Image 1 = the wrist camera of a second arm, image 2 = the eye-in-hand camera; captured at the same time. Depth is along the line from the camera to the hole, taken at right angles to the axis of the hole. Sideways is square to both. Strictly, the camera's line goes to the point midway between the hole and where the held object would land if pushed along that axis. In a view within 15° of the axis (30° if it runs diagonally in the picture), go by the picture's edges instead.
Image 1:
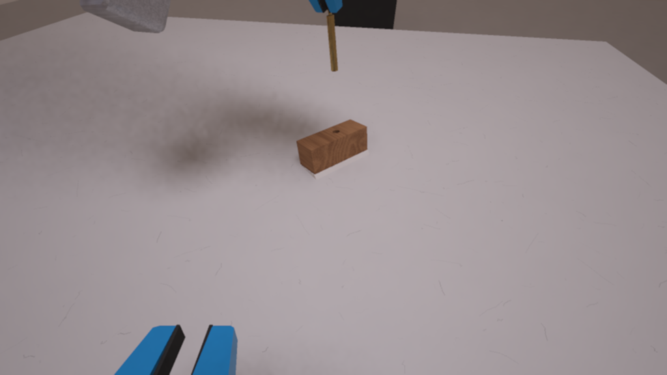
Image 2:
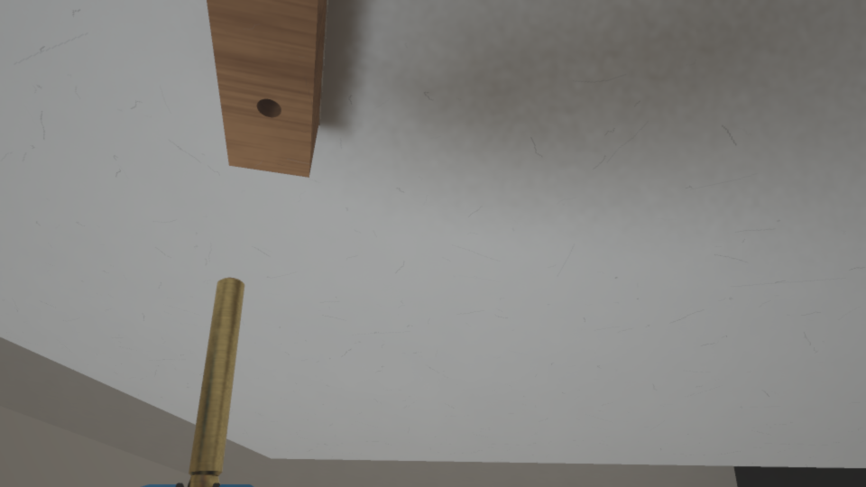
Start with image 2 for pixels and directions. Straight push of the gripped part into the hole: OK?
No. Swing the gripped part's rear end 5.7° left and 2.5° towards the camera, pivoting on its leading end. Move the gripped part 1.4 mm left and 3.5 mm towards the camera. Then guide it straight in.
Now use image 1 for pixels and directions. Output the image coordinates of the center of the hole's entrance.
x=336, y=131
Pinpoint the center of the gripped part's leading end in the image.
x=334, y=71
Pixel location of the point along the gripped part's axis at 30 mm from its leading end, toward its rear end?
x=330, y=19
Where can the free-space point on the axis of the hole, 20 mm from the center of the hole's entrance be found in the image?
x=333, y=105
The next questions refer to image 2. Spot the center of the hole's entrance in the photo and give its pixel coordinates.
x=269, y=108
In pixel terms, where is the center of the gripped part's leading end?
x=231, y=282
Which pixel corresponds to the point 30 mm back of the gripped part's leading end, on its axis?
x=207, y=458
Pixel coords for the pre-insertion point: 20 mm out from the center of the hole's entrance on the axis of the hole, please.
x=251, y=175
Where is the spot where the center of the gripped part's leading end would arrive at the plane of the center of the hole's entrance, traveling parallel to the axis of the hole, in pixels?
x=272, y=121
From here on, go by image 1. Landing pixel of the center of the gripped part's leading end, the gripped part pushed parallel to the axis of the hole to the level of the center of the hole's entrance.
x=339, y=129
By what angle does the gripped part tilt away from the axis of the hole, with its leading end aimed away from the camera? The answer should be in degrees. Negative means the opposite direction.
-6.3
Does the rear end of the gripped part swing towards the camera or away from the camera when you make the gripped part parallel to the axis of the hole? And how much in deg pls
Towards, 6.3°
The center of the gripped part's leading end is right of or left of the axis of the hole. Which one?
Right
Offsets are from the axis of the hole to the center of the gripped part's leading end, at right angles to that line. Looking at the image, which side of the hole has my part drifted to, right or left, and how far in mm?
Right, 2.6 mm
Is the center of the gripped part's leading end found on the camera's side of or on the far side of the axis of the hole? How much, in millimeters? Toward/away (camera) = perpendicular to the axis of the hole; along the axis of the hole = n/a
Far side, 2.7 mm
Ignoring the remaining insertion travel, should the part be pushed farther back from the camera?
No.
